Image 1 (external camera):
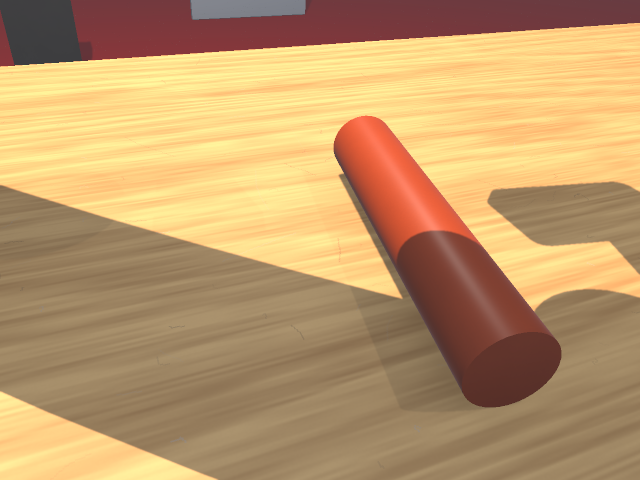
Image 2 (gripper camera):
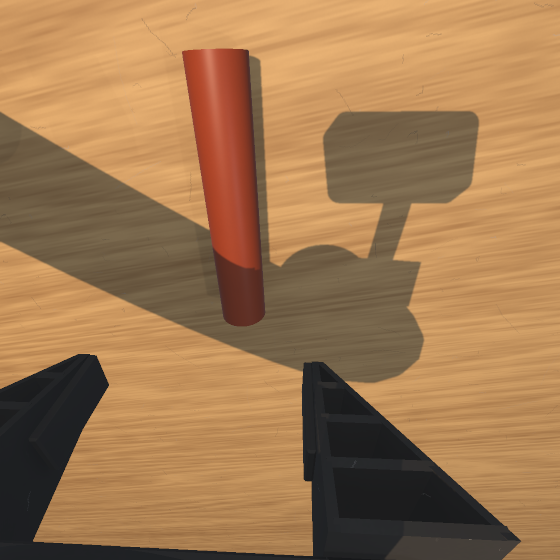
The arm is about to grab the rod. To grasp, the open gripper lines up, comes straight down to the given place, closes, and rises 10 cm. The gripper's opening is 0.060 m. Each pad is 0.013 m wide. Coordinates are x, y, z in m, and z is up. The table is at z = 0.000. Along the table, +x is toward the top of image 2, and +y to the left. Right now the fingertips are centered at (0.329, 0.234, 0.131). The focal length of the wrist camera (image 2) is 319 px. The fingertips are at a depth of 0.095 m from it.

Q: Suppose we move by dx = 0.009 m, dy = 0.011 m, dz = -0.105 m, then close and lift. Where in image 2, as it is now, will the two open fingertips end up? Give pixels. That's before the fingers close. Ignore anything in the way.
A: (174, 213) and (280, 215)

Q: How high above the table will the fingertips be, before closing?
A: 0.026 m

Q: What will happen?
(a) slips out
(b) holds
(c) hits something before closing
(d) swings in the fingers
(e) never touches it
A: a

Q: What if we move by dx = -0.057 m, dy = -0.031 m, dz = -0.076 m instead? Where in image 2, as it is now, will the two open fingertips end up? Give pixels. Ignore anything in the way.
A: (248, 338) and (349, 341)

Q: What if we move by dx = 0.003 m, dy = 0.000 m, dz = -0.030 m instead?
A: (141, 302) and (301, 307)

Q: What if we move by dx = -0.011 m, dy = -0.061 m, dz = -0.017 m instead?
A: (302, 358) and (472, 364)
